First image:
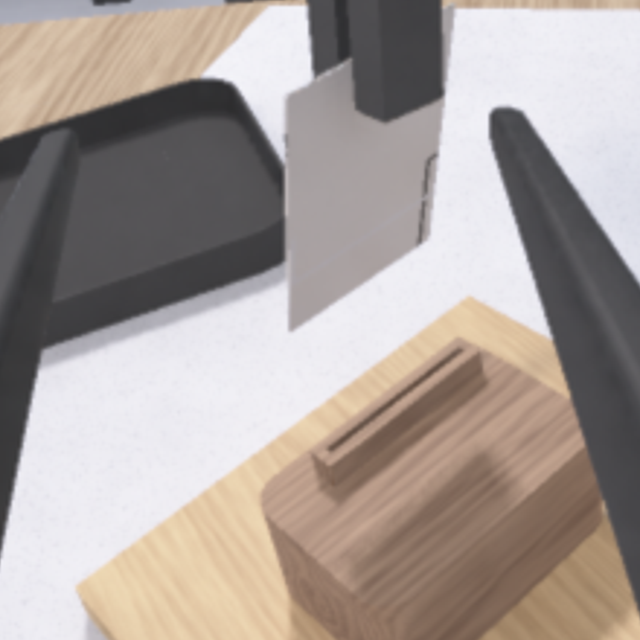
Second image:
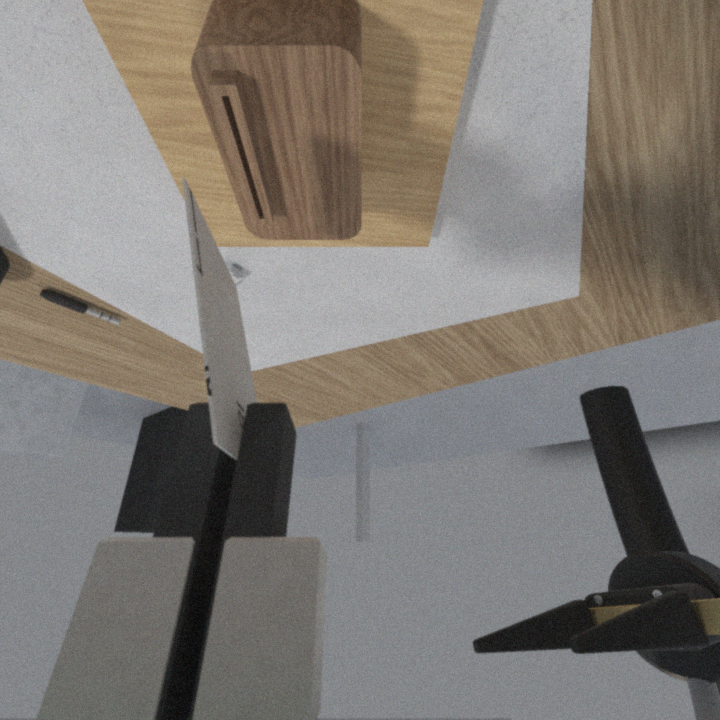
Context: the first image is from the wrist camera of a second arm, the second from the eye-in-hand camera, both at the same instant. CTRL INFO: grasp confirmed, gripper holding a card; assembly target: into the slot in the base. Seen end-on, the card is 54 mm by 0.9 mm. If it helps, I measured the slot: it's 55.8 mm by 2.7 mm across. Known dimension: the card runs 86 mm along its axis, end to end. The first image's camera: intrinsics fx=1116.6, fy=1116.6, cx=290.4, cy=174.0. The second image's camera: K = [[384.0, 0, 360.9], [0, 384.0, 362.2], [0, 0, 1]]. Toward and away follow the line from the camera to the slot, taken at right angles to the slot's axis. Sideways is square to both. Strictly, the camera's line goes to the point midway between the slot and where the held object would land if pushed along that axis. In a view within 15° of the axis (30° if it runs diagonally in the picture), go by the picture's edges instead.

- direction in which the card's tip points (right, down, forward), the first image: [0.01, 0.71, 0.70]

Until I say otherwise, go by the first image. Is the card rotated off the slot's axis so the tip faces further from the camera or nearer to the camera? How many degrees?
further, 13°

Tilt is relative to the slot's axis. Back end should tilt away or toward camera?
away
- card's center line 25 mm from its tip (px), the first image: (364,225)
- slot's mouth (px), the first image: (397,397)
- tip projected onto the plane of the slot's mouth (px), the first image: (383,387)
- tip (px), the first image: (361,284)
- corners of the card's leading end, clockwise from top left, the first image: (291,329), (423,240), (425,242), (294,331)
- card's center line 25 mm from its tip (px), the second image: (222,294)

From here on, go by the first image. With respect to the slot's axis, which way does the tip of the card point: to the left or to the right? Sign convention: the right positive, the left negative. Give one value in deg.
-10
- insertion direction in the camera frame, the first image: [0.20, 0.83, 0.53]
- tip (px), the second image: (213,241)

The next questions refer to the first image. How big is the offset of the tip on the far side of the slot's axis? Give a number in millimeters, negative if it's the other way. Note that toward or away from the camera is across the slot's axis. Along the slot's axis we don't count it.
5.5

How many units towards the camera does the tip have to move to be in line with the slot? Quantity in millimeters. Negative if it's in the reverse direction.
5.5
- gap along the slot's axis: 40.9 mm
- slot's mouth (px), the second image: (246,166)
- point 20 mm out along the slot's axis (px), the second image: (239,201)
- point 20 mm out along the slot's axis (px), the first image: (387,348)
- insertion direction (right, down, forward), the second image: [0.00, -0.90, 0.44]
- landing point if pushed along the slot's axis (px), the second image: (230,166)

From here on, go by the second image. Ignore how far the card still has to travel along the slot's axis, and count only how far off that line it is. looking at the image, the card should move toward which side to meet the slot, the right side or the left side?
the right side

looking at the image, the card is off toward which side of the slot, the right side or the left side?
the left side
